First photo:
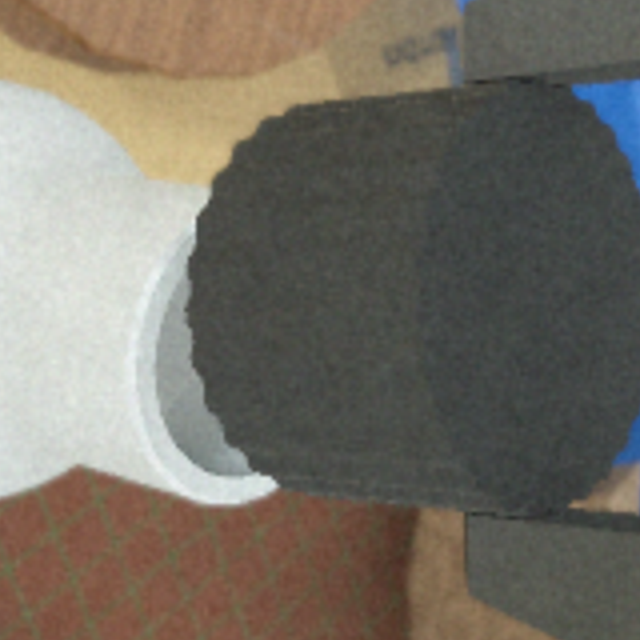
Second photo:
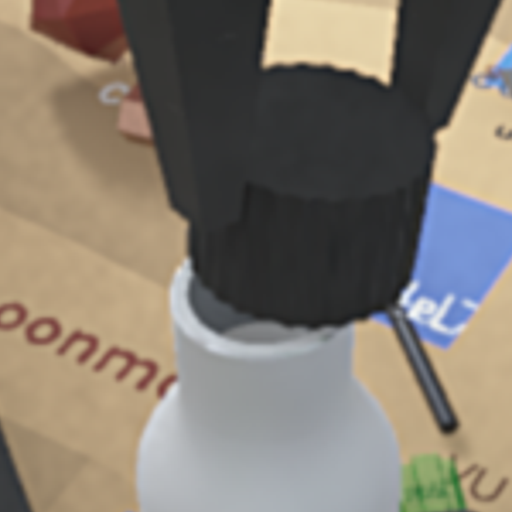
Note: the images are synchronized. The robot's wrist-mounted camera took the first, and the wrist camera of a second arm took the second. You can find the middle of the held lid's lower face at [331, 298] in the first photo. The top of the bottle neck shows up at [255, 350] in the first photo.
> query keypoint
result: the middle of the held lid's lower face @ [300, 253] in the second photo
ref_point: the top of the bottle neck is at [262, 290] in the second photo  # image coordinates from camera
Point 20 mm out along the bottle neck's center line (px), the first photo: [467, 395]
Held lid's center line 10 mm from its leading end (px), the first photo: [439, 297]
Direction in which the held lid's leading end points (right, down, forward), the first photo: [-0.81, 0.03, 0.58]
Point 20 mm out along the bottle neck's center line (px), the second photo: [258, 169]
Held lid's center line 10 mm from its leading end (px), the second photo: [309, 189]
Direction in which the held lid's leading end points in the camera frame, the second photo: [-0.07, 0.69, 0.72]
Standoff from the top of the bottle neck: 5 mm
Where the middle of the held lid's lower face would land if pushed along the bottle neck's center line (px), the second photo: [301, 282]
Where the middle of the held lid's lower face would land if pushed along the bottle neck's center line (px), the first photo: [282, 289]
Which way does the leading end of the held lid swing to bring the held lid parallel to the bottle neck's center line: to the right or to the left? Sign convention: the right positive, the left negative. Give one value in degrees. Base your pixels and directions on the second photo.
7
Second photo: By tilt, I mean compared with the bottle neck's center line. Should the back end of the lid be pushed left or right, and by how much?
Left, 7°
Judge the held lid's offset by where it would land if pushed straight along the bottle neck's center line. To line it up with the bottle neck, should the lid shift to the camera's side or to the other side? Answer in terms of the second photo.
the camera's side
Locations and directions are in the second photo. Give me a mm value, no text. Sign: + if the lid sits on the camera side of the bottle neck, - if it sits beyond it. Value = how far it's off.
-1
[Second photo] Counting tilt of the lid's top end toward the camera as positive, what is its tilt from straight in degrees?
-4°
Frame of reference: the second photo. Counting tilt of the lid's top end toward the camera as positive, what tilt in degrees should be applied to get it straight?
4°
